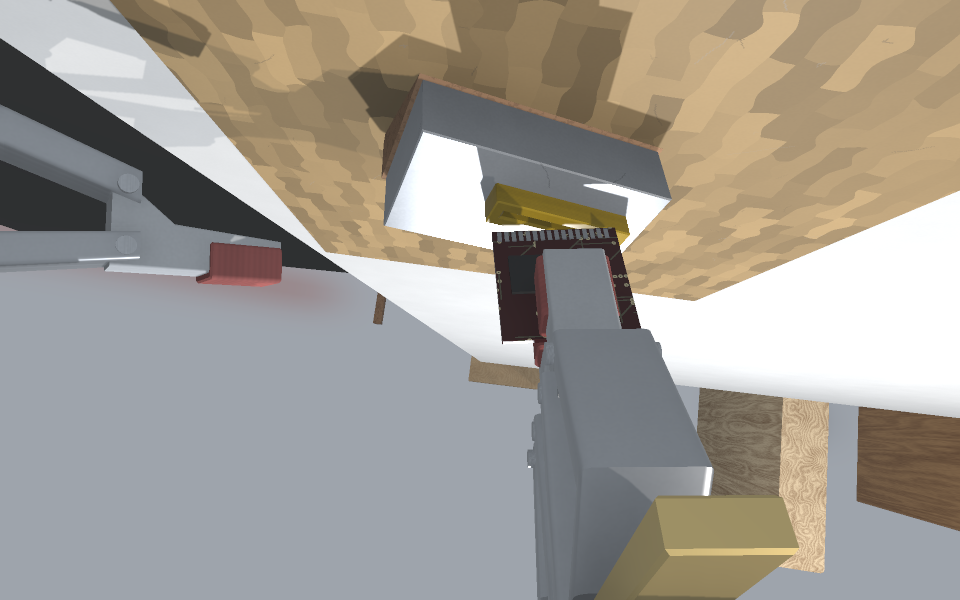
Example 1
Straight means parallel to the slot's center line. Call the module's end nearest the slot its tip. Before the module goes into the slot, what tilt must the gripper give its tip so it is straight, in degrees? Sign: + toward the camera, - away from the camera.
+2°

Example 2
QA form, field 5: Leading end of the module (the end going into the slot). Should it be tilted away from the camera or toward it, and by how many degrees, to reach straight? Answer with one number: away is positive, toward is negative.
-2°

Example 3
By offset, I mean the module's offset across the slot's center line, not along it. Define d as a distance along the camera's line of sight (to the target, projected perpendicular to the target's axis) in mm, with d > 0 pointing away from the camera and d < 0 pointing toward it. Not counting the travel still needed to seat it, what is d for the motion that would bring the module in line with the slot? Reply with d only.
1.1

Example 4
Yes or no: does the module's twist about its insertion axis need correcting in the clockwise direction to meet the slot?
Yes

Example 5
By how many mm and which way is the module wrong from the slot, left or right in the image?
1.8 mm left

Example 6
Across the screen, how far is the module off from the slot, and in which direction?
1.8 mm to the left
